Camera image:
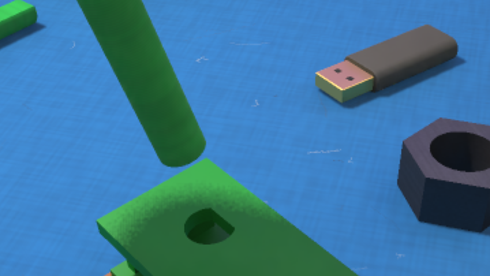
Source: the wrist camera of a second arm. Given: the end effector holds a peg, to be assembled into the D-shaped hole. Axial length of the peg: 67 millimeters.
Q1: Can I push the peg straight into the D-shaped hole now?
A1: No. Swing the peg's rear end 13 degrees right, pivoting on its leading end. Turn it 28 degrees clockwise, as seen from its rear end. Shift the peg 3 mm right and 1 mm away from the camera. Then slide it straight in.
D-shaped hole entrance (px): (209, 225)
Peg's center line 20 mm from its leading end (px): (142, 66)
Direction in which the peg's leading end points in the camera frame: [0.29, 0.65, 0.71]
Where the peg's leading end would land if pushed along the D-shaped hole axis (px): (196, 231)
